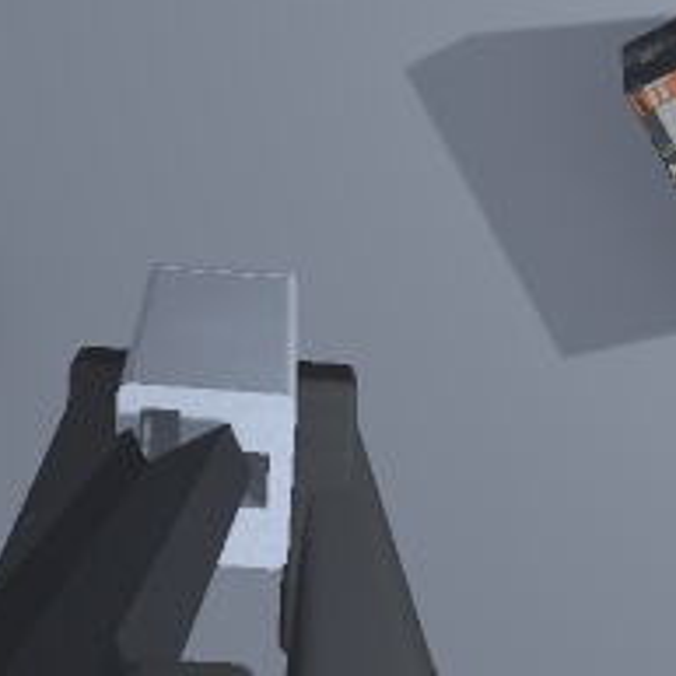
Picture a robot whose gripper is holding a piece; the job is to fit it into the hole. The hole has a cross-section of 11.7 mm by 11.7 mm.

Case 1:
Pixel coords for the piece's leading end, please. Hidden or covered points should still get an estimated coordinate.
(183, 475)

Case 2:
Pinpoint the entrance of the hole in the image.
(202, 476)

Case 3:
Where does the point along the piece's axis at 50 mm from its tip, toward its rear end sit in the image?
(76, 663)

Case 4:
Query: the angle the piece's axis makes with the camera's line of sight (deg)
14°

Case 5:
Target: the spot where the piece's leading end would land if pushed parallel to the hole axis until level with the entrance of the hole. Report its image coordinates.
(184, 469)

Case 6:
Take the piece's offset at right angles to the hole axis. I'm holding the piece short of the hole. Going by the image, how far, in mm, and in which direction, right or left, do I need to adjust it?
1.7 mm, right

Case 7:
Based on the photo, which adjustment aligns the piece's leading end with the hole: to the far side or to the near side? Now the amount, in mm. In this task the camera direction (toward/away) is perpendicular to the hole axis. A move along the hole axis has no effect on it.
Far side, 0.4 mm

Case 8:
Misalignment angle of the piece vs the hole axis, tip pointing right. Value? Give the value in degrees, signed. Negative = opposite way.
5

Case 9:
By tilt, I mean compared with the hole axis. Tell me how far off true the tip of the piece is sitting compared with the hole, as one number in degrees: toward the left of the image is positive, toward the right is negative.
-5°

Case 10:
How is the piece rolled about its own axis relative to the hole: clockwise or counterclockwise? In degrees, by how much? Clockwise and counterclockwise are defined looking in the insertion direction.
Counterclockwise, 31°

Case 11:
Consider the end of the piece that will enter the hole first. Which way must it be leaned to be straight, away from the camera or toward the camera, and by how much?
Toward the camera, 12°

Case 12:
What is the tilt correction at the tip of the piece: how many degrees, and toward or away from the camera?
12° toward the camera
